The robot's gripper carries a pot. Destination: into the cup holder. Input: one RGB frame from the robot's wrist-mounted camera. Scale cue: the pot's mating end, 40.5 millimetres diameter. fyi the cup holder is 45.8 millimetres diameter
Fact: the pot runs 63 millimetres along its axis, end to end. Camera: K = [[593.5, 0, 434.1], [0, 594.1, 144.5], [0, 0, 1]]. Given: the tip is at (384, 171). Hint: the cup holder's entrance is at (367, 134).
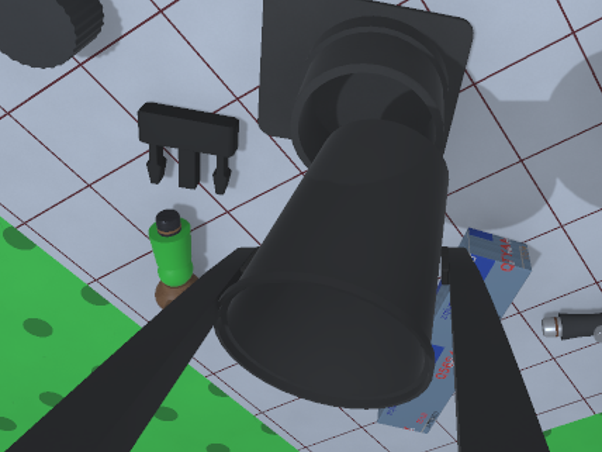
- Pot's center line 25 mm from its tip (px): (364, 230)
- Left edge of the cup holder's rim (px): (298, 124)
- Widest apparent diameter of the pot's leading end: 130 px
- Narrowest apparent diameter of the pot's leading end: 93 px
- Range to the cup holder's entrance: 19.9 cm
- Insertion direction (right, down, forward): [0.00, -0.54, 0.84]
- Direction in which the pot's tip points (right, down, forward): [0.17, -0.63, 0.76]
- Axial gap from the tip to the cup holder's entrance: 17.4 mm
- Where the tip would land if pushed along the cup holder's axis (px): (388, 141)
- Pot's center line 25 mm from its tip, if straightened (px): (378, 223)
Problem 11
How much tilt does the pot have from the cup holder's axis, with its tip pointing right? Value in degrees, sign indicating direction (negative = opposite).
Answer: 8
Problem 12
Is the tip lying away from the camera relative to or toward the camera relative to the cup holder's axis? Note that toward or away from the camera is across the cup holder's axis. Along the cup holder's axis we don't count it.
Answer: Away
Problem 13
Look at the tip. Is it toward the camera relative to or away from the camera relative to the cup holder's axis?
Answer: Away
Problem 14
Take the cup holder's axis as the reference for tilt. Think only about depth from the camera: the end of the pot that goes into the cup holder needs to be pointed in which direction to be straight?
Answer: Away from the camera
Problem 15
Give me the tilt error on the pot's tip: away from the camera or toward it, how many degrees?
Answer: Toward the camera, 9°
